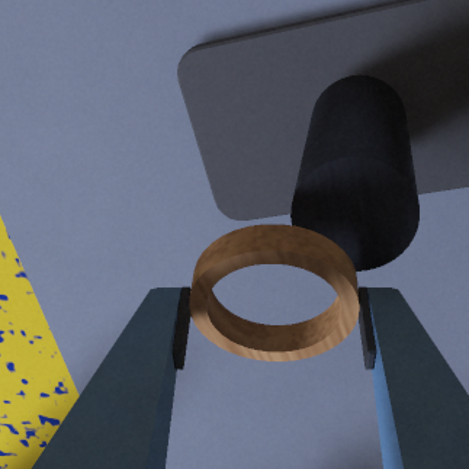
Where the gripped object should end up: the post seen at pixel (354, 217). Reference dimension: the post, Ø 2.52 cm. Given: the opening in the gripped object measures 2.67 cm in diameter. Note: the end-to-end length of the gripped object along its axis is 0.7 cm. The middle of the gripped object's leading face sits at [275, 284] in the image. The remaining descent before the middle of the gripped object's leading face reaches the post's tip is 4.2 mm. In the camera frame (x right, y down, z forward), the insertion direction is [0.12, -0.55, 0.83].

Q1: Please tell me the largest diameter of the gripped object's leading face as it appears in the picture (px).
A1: 163 px
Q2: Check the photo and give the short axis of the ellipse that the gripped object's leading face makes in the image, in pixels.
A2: 111 px
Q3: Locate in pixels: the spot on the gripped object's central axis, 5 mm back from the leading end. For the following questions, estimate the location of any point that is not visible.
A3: [274, 302]
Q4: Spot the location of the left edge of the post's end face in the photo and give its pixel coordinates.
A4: [291, 208]
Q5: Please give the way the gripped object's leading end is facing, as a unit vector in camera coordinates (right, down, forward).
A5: [0.04, -0.73, 0.68]
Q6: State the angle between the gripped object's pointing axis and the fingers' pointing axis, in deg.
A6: 5°
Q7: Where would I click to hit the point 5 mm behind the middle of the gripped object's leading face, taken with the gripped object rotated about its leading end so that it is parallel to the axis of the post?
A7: [272, 297]
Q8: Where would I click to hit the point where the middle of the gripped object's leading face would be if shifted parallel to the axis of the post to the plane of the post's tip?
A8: [277, 273]
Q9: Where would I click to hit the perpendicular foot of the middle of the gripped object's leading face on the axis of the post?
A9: [354, 227]
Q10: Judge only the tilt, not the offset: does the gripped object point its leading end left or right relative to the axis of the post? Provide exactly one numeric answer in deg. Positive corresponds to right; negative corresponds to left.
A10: -6
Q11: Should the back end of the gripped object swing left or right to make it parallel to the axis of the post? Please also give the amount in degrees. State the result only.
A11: Left, 6°
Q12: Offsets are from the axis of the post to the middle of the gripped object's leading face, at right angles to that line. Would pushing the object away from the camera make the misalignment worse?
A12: Yes
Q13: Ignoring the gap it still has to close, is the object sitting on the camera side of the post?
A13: No
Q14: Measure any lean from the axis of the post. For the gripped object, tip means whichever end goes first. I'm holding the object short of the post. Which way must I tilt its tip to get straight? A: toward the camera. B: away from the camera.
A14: B
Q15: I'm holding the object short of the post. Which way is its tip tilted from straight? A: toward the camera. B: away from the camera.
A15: A
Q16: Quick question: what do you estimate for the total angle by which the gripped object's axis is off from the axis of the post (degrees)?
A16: 14°
